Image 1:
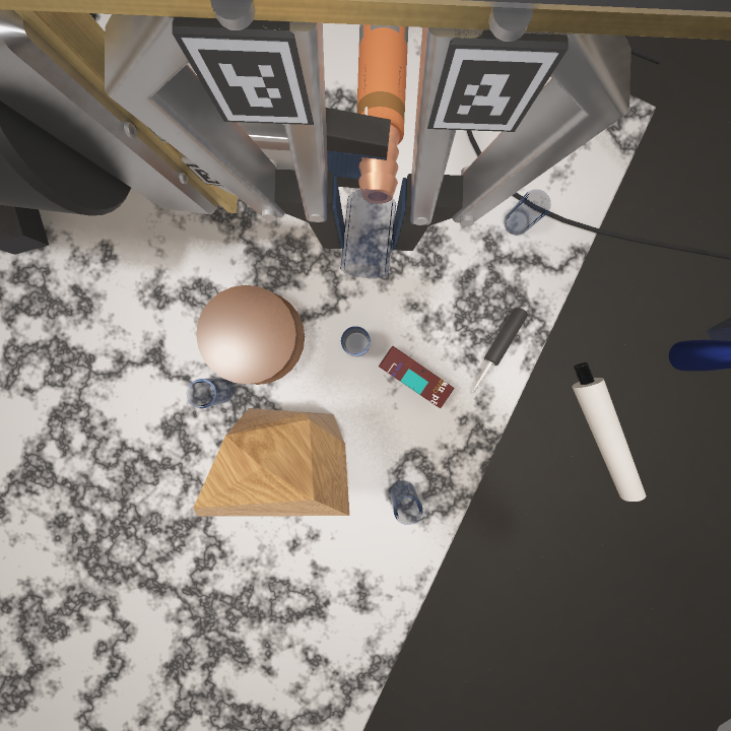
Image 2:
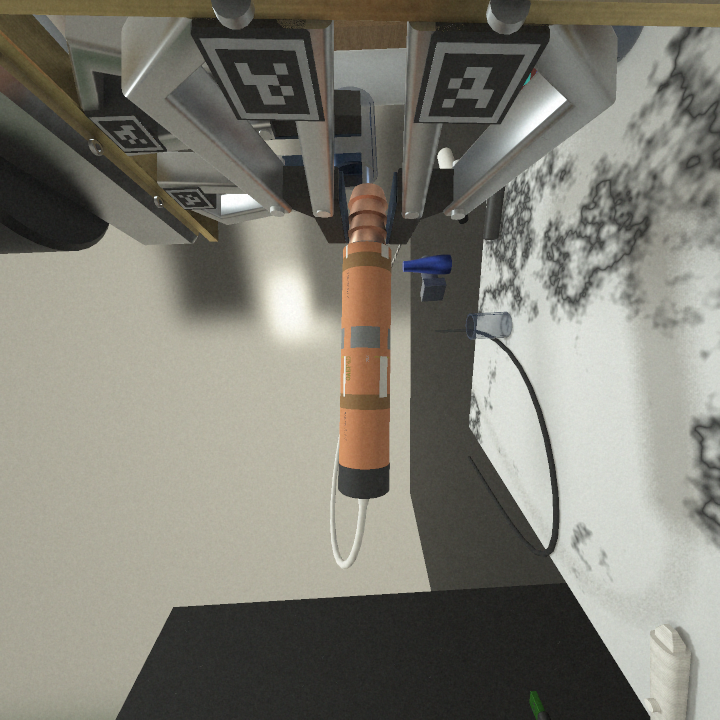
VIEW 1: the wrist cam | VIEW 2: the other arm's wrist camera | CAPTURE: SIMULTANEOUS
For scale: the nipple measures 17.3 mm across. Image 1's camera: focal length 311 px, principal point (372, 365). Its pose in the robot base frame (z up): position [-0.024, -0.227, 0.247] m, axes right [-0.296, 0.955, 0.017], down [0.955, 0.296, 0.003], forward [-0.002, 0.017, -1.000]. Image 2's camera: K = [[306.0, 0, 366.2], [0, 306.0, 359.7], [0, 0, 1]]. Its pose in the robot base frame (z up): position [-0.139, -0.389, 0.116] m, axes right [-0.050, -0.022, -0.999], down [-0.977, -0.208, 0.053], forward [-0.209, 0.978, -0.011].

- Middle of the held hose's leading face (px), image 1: (371, 202)
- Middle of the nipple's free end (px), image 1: (377, 196)
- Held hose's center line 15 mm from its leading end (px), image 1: (368, 238)
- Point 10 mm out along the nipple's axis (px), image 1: (376, 220)
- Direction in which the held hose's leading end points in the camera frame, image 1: [0.11, -0.99, -0.01]
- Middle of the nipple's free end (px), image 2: (368, 192)
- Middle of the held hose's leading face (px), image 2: (353, 177)
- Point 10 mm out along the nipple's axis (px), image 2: (368, 170)
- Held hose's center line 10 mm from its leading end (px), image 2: (352, 153)
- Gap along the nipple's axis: 5.4 mm
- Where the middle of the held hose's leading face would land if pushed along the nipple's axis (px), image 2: (353, 189)
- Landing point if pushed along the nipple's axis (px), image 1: (372, 189)
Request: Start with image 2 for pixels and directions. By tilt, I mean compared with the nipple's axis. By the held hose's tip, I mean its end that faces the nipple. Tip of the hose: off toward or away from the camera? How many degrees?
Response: Away, 4°
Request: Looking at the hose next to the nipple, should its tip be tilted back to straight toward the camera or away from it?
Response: Its tip should be tilted back toward the camera.
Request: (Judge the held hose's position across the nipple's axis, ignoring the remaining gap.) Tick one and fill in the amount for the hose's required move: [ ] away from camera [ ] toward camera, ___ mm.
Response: Away from camera, 2.2 mm
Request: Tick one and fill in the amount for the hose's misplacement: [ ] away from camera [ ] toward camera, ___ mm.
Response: Toward camera, 2.2 mm
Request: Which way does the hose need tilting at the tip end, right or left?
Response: Left
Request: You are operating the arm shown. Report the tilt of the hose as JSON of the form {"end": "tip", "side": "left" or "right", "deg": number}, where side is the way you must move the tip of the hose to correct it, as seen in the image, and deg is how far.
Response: {"end": "tip", "side": "left", "deg": 4}
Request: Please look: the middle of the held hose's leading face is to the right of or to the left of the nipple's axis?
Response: Left
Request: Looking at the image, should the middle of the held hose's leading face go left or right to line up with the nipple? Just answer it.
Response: Right
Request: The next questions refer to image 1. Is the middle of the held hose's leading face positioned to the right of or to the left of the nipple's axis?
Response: Left
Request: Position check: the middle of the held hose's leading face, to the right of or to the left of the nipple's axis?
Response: Left
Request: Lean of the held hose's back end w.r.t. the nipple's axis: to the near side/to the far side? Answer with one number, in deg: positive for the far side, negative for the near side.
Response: -4
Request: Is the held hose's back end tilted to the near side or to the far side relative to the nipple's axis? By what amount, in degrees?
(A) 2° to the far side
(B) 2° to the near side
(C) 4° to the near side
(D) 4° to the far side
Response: C
